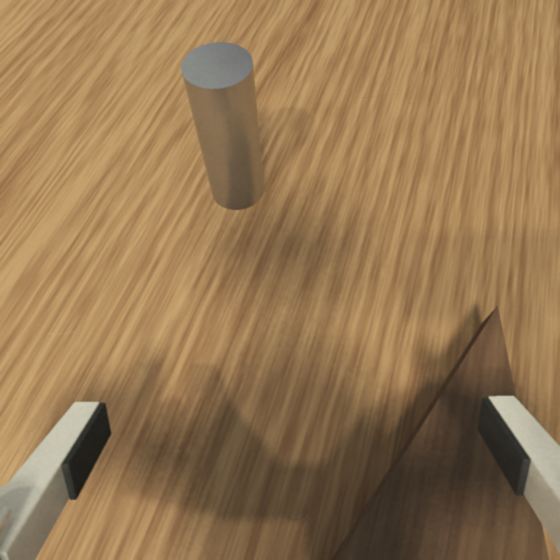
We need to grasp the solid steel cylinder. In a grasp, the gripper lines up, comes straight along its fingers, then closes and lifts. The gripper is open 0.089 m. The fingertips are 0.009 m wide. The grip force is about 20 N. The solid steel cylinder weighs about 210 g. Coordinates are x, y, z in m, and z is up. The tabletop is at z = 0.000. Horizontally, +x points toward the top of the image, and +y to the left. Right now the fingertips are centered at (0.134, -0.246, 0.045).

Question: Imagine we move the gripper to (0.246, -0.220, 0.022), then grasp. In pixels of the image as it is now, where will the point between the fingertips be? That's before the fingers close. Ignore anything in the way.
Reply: (223, 146)

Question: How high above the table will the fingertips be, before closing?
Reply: 0.022 m

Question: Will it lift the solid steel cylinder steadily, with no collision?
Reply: Yes.
